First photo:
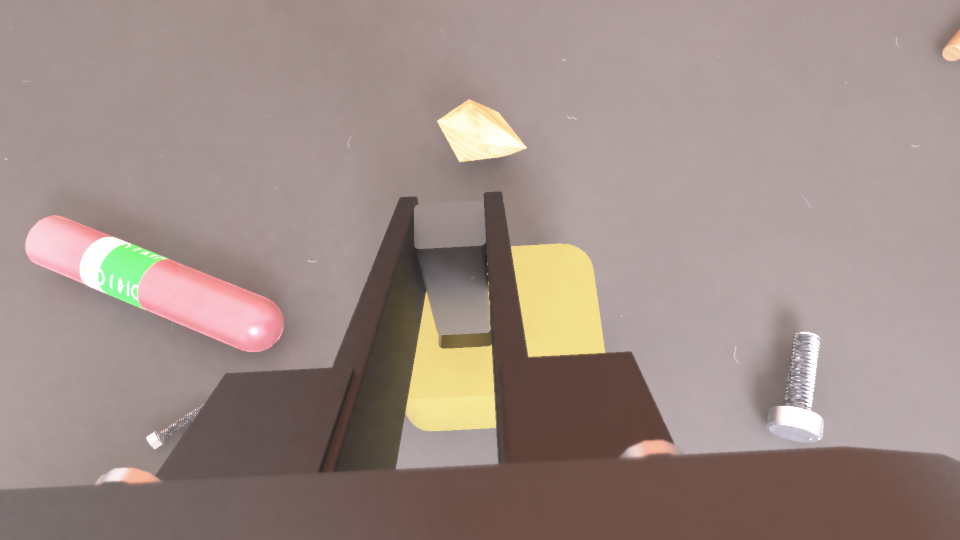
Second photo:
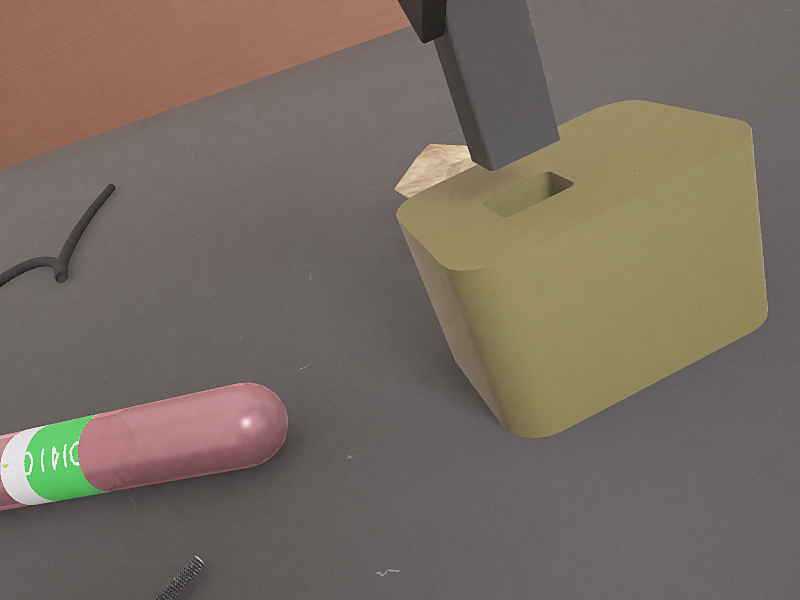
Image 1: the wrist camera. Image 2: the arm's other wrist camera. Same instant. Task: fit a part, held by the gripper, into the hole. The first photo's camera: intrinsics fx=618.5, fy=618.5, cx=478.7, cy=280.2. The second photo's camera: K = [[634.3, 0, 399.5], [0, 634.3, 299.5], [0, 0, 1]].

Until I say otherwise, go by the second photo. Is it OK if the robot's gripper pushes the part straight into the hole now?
Yes. It's lined up and straight, so guide it straight in.
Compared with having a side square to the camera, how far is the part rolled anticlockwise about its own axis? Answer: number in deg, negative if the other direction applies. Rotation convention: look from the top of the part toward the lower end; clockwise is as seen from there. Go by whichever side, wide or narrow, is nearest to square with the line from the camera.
21.0
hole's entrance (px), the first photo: (465, 328)
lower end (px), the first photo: (463, 315)
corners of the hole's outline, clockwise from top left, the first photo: (438, 311), (491, 308), (493, 346), (438, 349)
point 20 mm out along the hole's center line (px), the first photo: (460, 299)
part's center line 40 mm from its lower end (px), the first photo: (452, 241)
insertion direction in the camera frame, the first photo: [0.04, 0.44, 0.90]
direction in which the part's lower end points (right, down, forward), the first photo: [0.03, 0.44, 0.90]
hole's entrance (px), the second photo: (527, 193)
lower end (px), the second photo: (514, 149)
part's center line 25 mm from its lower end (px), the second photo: (475, 9)
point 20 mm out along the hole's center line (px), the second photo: (498, 91)
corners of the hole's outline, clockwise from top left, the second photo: (480, 202), (547, 170), (577, 183), (505, 218)
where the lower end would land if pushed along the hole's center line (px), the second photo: (527, 193)
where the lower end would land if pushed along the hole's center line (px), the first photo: (465, 328)
